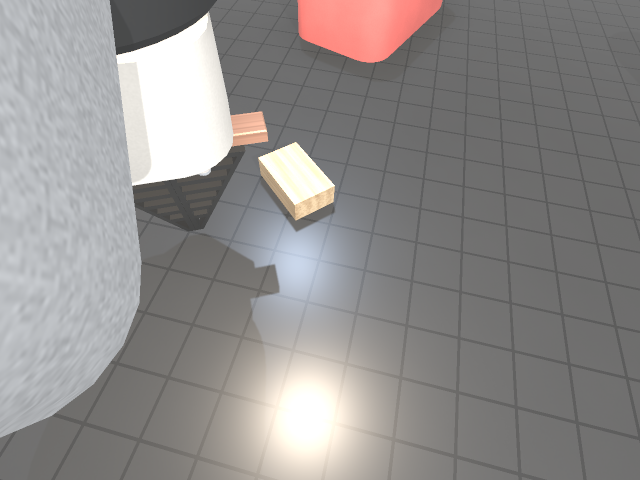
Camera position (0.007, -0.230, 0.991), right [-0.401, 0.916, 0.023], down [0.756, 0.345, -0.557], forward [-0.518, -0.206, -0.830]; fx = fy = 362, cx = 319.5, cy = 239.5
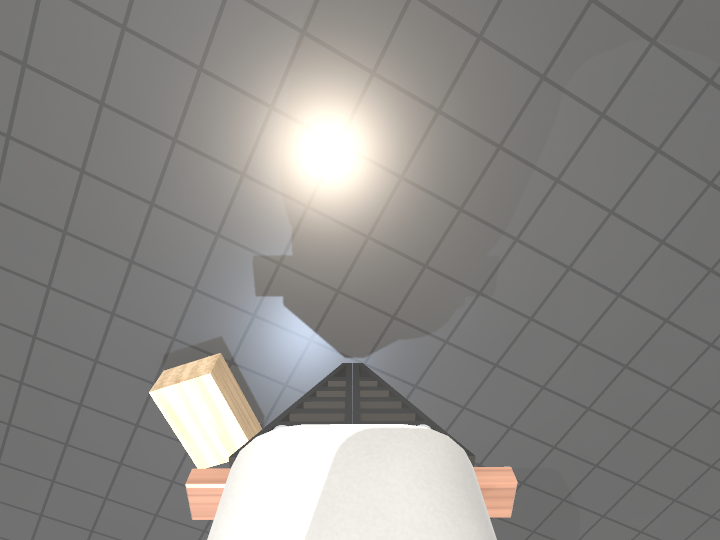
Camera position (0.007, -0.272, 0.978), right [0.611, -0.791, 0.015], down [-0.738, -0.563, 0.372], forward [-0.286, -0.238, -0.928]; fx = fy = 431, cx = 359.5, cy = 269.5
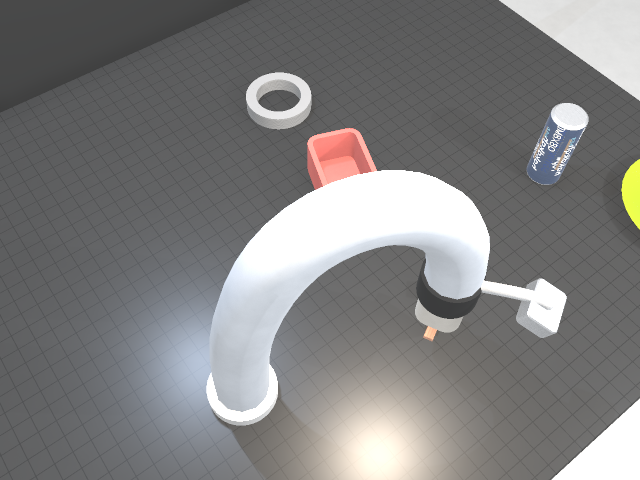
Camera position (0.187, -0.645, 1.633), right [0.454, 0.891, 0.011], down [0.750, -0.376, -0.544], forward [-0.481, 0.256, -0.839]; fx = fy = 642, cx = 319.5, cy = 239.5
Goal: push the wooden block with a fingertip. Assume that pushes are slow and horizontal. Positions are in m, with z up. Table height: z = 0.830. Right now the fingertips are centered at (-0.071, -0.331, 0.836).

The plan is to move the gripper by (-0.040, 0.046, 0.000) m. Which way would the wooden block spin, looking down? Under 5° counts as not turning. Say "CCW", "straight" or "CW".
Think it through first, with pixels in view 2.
The push goes from (352, 368) to (196, 376).
In view 2, it goes mostly left.
The center of mass is at (209, 412).
The push's line passes above the center of mass.
Pushing left, above the center of mass, turns it counterclockwise.
Answer: CCW
